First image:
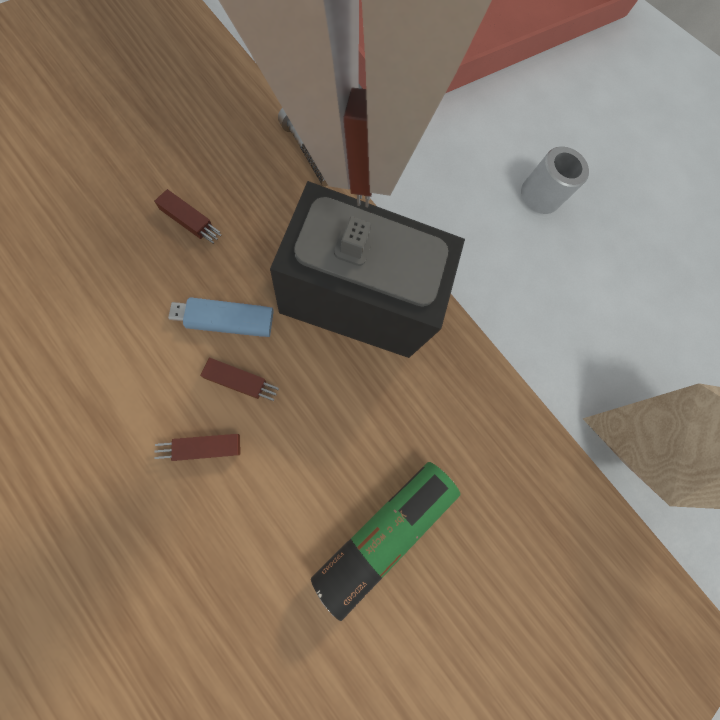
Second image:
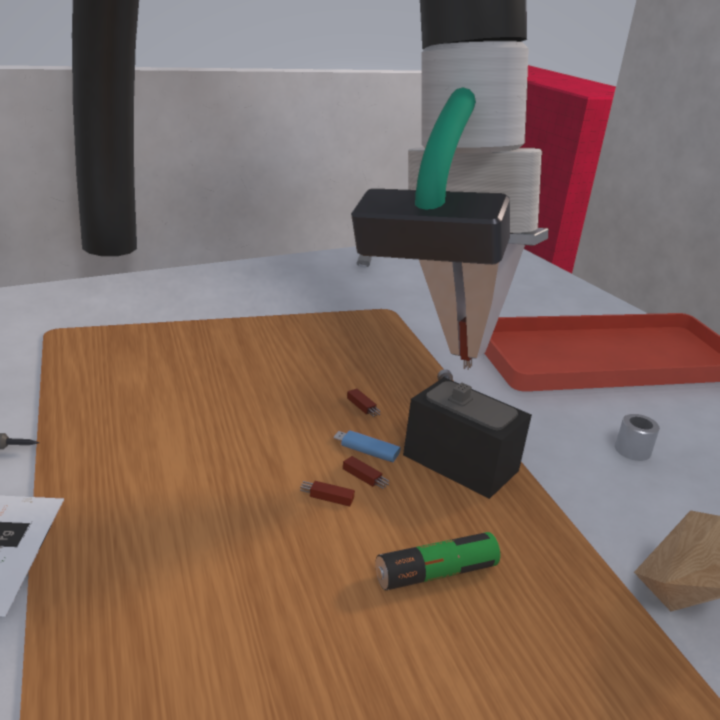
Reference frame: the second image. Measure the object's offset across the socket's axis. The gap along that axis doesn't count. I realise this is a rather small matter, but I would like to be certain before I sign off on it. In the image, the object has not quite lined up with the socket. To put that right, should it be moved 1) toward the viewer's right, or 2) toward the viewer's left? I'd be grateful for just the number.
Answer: 2
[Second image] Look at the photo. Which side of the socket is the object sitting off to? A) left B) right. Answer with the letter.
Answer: B
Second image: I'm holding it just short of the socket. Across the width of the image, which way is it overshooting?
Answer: To the right.
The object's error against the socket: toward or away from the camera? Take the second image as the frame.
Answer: Away
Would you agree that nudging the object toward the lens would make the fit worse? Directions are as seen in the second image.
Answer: No
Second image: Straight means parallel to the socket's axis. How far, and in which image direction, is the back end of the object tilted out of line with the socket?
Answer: 10° to the left
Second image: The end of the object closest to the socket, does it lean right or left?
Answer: It leans right.
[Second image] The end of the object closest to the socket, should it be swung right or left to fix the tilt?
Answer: It should be swung left.
